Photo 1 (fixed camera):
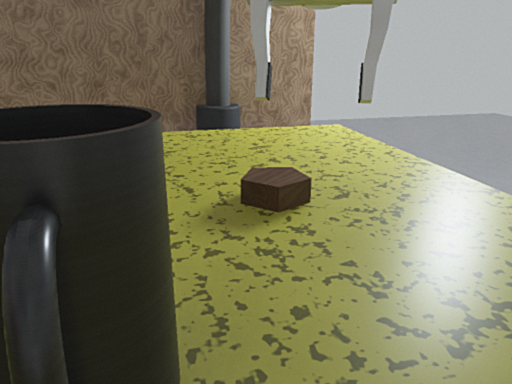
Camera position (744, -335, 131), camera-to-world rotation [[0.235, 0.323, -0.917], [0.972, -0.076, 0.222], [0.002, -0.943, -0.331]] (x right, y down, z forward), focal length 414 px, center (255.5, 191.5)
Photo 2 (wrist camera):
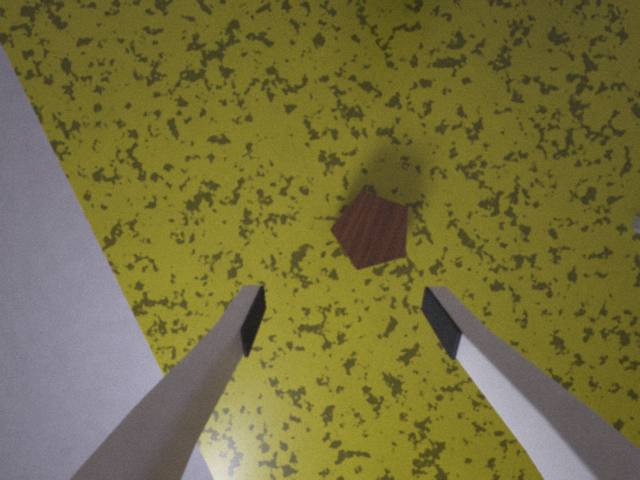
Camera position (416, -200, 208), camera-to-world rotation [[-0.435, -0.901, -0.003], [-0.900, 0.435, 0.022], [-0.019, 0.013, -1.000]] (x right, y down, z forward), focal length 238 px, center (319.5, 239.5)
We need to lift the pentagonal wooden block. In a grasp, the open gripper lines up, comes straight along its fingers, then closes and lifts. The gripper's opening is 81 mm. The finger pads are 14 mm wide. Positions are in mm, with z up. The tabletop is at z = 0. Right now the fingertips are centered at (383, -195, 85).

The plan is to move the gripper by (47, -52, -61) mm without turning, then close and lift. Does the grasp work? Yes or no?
No
